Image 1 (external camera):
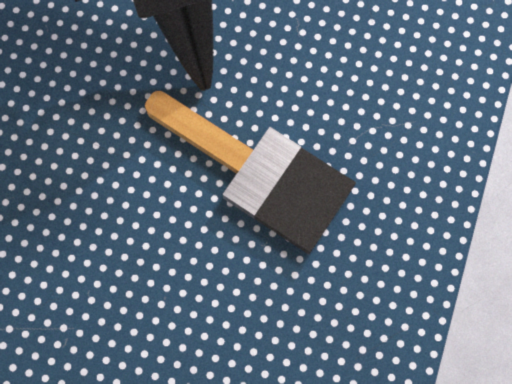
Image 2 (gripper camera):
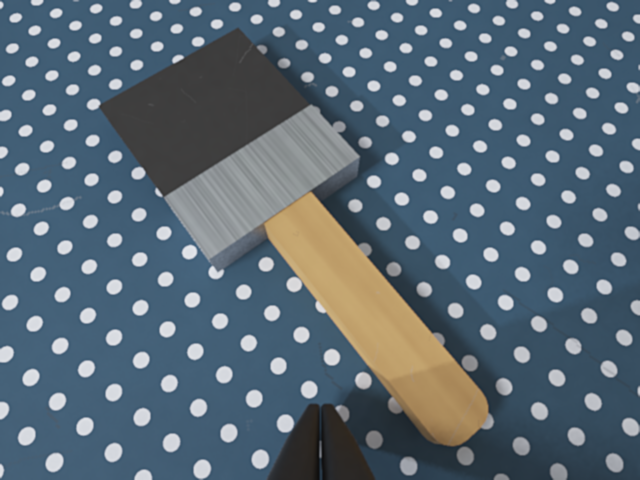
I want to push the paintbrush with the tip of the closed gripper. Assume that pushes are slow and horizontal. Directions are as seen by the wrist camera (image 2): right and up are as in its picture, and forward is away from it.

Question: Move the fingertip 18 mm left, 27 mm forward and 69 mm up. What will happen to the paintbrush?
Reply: It slides along with almost no turn.

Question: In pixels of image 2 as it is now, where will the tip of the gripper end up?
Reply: [267, 183]

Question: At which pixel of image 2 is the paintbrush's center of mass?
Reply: [270, 192]

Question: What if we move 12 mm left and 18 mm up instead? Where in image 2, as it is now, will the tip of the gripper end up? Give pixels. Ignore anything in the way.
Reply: [278, 358]
